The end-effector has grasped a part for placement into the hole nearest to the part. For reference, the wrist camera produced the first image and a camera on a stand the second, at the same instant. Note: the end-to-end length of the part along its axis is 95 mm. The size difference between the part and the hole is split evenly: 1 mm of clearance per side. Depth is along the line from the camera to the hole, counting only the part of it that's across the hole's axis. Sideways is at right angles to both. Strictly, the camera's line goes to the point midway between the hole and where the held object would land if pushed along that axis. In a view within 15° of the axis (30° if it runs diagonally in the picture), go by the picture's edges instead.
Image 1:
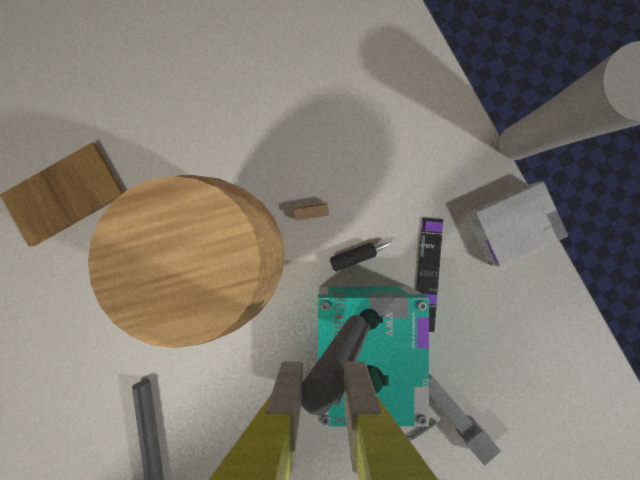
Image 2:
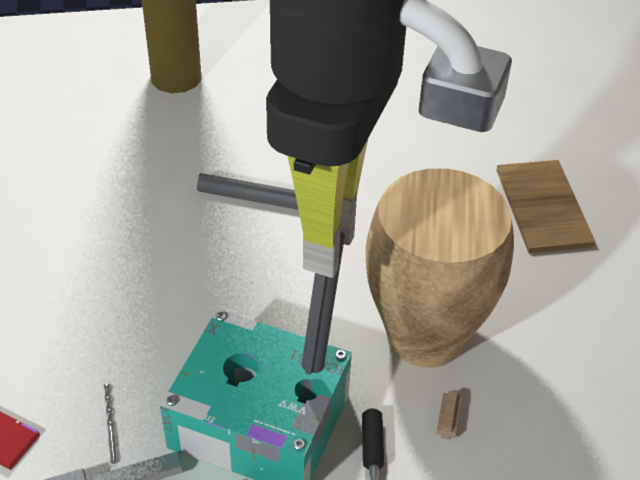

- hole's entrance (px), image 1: (368, 319)
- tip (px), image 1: (356, 324)
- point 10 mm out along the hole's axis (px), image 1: (371, 323)
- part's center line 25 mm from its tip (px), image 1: (349, 336)
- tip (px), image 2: (312, 365)
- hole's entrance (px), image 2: (307, 389)
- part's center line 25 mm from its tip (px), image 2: (317, 333)
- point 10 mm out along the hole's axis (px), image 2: (307, 380)
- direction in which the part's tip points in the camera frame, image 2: [-0.12, 0.84, 0.53]
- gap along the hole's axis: 11 mm
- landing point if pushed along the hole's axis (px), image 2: (312, 376)
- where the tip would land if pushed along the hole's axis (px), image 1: (354, 320)
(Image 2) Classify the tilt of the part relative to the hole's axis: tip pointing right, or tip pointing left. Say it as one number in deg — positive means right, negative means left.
-6
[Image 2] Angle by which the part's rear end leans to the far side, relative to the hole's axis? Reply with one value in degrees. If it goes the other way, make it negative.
15
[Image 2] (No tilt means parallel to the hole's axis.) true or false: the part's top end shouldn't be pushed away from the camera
true
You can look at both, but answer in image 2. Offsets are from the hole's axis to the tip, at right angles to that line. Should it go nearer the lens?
Yes
